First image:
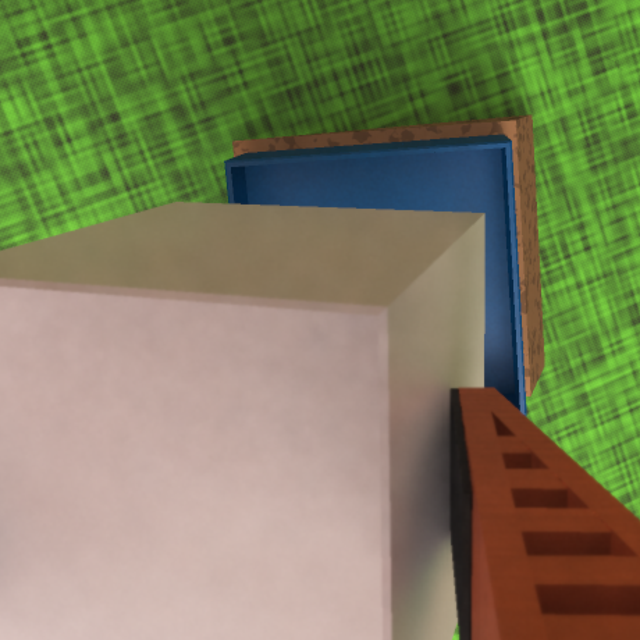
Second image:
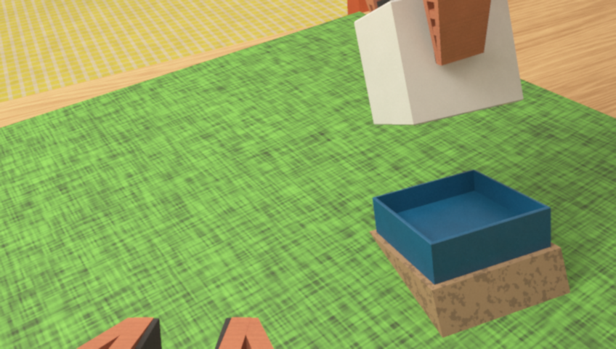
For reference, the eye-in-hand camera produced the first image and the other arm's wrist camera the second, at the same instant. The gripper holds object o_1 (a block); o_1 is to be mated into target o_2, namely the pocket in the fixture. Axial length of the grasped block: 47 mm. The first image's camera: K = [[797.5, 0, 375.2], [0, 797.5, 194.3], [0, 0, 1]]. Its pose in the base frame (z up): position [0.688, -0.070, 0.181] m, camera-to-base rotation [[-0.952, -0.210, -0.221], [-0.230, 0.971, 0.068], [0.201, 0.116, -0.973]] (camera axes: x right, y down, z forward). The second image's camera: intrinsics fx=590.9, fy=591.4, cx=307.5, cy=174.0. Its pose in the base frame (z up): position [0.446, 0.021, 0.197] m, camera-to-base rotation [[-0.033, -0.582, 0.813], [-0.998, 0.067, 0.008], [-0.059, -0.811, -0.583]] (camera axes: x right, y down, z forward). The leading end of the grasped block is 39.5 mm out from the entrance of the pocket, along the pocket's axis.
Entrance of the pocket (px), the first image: [376, 292]
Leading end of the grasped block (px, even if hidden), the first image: [326, 363]
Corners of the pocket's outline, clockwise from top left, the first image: [230, 167], [505, 147], [520, 414], [257, 426]
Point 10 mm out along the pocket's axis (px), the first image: [373, 306]
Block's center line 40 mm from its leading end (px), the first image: [183, 499]
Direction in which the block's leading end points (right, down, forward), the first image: [0.30, -0.14, 0.94]
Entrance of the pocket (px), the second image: [455, 201]
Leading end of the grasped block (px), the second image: [443, 113]
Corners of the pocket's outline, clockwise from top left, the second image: [375, 197], [473, 170], [546, 206], [432, 241]
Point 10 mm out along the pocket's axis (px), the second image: [453, 180]
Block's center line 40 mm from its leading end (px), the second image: [426, 19]
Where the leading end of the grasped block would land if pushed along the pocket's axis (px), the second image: [449, 198]
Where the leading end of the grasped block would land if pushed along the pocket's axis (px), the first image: [353, 293]
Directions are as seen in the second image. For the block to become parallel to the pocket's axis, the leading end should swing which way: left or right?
Left
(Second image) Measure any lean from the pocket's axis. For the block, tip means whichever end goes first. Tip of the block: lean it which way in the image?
Left
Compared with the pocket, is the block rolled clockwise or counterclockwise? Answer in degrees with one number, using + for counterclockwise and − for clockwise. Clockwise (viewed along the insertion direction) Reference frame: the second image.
-4
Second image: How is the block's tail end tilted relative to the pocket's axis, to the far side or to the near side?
Far side
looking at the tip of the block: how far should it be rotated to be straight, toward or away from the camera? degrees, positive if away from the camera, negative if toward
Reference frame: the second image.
+12°
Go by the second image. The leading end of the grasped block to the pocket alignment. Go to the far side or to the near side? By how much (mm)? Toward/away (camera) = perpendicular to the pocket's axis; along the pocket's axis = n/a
Near side, 4 mm
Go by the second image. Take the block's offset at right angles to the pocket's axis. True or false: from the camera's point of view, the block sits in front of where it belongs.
False
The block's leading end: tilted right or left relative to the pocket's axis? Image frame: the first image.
Right
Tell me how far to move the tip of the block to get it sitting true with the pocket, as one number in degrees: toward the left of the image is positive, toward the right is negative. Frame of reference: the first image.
12°
